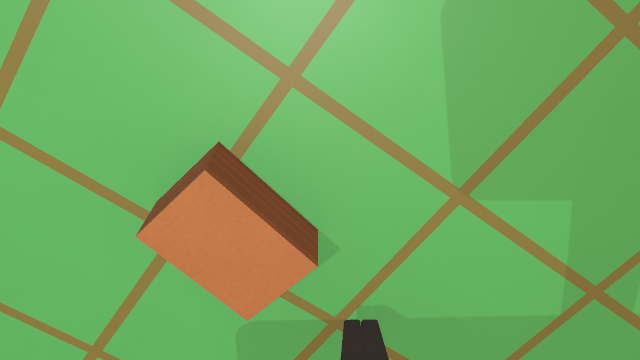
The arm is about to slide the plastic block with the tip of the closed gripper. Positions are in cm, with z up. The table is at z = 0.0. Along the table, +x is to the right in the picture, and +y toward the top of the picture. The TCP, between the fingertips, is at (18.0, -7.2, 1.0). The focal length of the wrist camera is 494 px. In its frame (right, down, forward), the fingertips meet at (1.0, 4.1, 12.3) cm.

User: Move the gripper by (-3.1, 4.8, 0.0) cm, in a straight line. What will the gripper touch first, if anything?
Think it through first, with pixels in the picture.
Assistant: Path of the gripper's tip: (360, 344) to (218, 170)
Height above the table: 1.0 cm to 1.0 cm
After 1.9 cm, a finger hits the plastic block at (298, 280).
Answer: The plastic block
